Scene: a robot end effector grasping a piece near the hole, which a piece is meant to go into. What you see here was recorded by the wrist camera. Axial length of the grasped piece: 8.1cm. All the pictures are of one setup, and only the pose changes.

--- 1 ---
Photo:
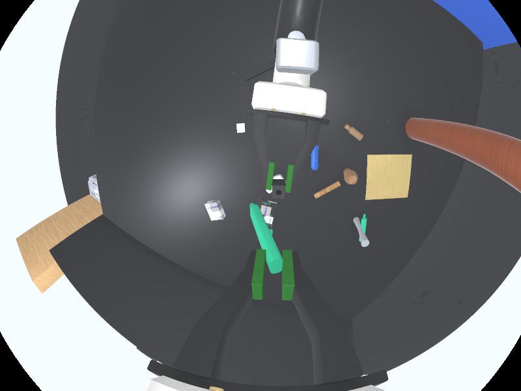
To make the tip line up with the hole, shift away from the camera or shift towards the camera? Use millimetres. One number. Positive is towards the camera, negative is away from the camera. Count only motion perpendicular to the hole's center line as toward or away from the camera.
9.2
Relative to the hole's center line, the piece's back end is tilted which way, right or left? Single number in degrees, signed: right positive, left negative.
19
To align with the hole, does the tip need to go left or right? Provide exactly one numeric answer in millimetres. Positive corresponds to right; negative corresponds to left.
25.8

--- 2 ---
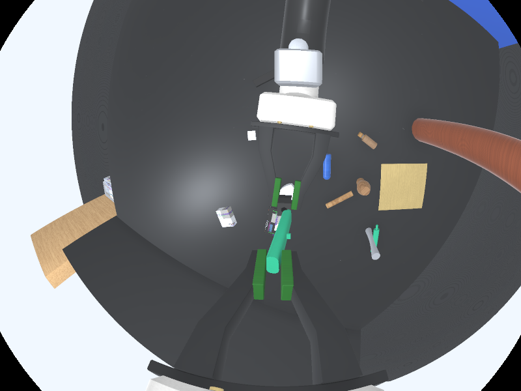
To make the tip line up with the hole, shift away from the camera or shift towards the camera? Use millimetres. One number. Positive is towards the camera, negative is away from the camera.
-0.9
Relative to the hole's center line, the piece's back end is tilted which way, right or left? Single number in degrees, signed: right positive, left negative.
-5
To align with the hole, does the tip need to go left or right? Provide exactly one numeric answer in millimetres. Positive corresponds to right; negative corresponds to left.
-4.9

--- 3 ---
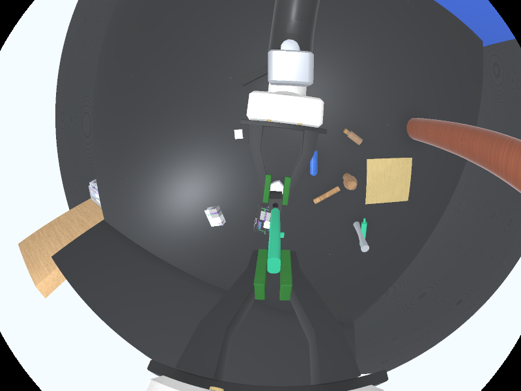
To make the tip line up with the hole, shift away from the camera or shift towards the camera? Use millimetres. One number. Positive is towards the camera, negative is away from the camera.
0.0
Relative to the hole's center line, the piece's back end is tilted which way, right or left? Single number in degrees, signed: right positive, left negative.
0
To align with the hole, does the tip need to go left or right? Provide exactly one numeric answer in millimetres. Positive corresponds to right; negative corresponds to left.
0.0
